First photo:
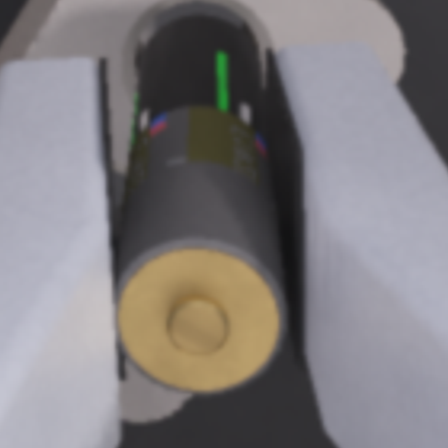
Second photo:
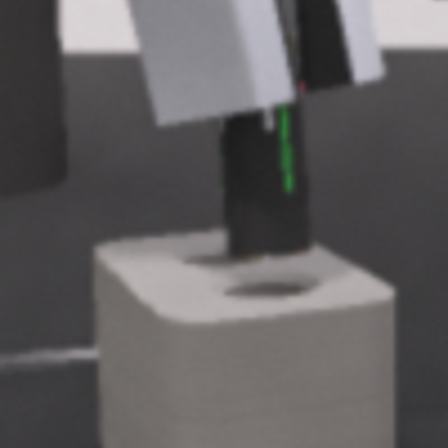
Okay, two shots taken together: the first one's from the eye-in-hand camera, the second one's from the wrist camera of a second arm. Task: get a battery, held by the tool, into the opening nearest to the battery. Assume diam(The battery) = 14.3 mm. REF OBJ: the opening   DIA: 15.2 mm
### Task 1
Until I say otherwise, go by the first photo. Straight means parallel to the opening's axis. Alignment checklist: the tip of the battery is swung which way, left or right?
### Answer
right

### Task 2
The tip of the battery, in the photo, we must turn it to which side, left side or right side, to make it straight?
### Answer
left

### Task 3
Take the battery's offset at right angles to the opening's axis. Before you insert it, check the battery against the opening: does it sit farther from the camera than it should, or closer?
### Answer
Closer

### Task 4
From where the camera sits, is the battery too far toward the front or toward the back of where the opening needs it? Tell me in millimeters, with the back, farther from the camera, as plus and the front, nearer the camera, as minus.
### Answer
-1.0 mm

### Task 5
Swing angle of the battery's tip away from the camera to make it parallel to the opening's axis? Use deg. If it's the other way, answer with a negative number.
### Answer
5

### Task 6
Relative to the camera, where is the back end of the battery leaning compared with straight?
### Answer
Away from the camera
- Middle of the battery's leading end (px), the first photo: (200, 71)
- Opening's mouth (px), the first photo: (198, 65)
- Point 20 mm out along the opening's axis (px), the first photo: (209, 122)
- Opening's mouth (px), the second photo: (266, 284)
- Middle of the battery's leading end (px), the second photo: (270, 253)
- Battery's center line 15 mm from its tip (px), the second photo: (264, 163)
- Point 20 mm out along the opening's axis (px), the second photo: (262, 166)
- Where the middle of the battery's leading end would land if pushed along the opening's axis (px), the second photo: (271, 284)
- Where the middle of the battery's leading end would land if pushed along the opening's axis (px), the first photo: (197, 57)

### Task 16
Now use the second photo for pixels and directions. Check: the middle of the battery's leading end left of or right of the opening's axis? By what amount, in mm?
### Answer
0.8 mm right

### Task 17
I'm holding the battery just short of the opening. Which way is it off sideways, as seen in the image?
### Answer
Right.

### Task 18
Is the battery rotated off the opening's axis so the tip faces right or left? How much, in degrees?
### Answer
2° right
